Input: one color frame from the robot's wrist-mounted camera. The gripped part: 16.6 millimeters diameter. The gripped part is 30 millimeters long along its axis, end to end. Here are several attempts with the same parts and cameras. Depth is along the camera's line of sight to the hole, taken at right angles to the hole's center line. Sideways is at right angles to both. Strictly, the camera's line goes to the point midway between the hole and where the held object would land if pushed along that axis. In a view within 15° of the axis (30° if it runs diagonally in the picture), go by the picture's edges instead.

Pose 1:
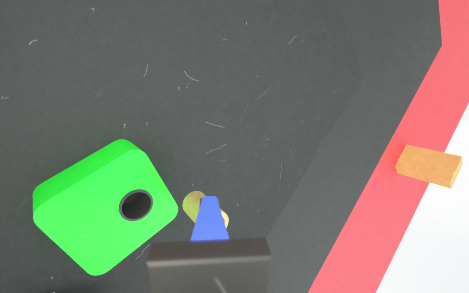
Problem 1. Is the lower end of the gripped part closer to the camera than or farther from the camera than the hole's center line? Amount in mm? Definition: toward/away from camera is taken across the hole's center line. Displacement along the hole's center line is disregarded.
19.6 mm farther
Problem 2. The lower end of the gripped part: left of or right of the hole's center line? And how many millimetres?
26.1 mm right
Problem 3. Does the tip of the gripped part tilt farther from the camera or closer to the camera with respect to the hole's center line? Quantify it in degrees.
3° farther
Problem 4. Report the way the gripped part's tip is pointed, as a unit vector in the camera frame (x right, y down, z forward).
[-0.55, -0.25, 0.80]

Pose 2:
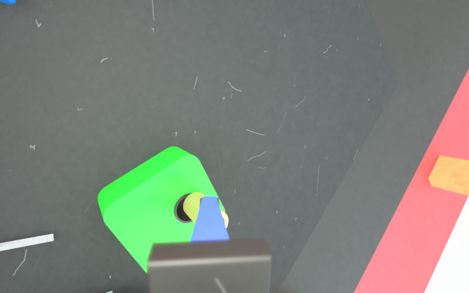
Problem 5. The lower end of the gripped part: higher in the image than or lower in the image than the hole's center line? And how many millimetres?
4.5 mm higher
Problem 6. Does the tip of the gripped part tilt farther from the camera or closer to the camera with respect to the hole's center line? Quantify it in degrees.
0°
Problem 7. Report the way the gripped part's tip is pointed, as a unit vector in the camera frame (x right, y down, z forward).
[-0.53, -0.21, 0.82]

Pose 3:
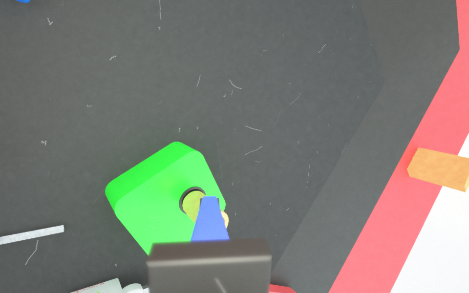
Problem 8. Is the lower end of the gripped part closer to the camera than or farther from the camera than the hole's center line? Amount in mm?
5.7 mm closer
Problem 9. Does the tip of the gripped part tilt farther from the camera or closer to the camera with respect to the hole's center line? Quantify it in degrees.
1° farther
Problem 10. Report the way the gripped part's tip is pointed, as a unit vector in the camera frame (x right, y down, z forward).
[-0.55, -0.25, 0.80]
